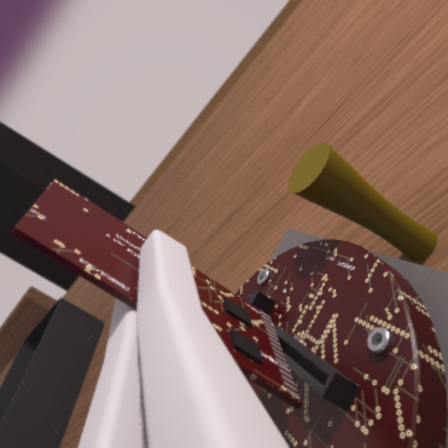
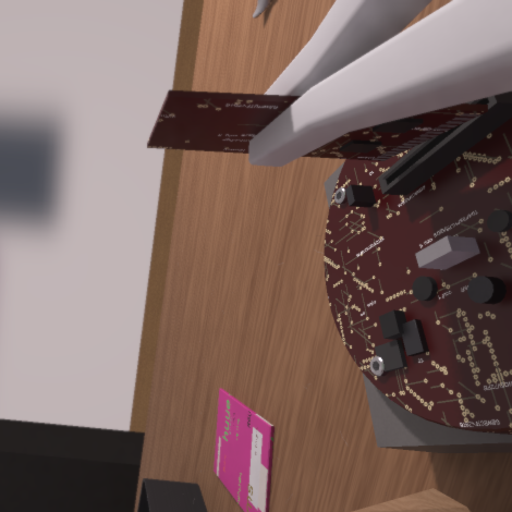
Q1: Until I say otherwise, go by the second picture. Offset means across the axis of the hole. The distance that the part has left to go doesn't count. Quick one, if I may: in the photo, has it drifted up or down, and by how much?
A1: Up, 2 mm
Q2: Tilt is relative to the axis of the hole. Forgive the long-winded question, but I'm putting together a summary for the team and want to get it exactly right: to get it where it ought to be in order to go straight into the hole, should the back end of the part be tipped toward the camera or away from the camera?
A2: Toward
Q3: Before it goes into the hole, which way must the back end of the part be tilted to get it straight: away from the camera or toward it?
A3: The back end must be tilted 2° toward the camera.
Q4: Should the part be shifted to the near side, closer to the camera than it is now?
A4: No
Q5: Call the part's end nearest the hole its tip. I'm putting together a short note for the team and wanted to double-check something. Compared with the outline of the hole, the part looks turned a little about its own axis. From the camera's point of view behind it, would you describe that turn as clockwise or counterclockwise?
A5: Clockwise
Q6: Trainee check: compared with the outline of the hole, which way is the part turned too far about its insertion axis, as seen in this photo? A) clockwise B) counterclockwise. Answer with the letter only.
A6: A
